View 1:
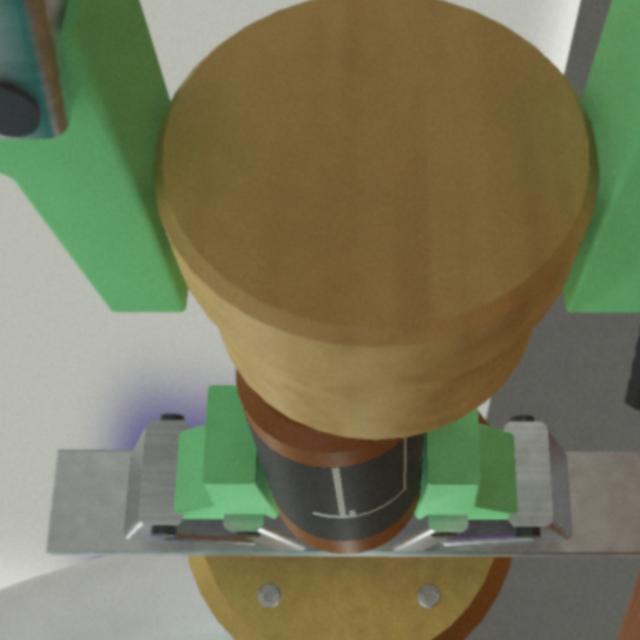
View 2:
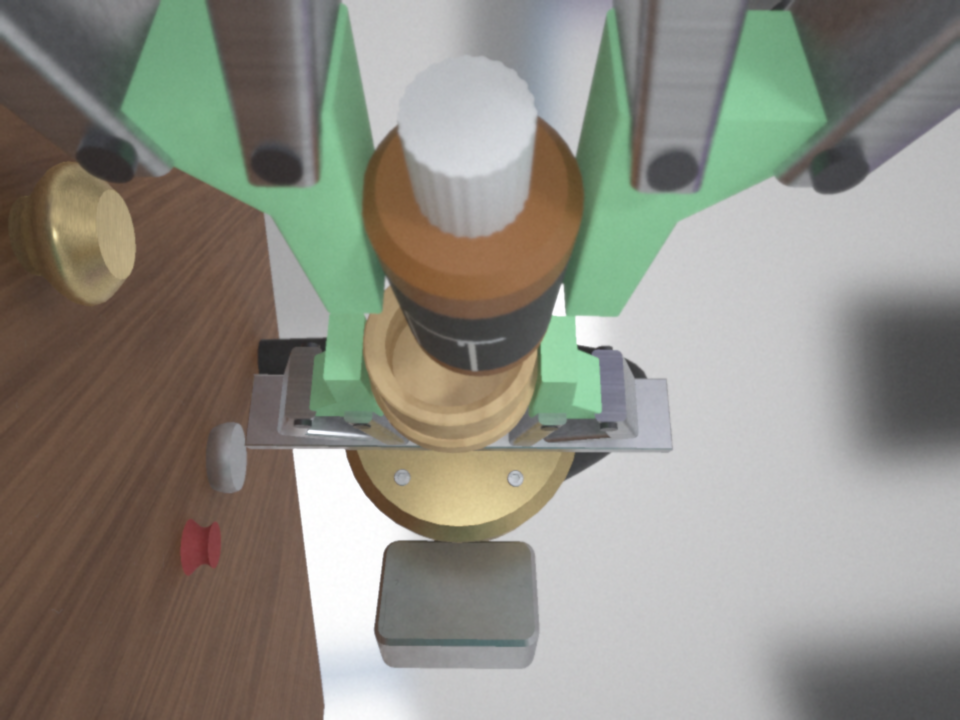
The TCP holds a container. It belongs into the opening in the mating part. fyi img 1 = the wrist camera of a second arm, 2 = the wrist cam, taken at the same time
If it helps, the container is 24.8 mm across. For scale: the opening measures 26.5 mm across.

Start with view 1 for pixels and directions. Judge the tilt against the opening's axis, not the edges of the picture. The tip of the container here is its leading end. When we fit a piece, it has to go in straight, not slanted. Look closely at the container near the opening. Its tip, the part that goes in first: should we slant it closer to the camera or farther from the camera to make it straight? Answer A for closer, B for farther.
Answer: A
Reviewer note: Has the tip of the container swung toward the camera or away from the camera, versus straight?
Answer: The tip has swung 4° away from the camera.
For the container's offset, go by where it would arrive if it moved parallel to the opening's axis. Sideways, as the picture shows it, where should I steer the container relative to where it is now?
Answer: Further right
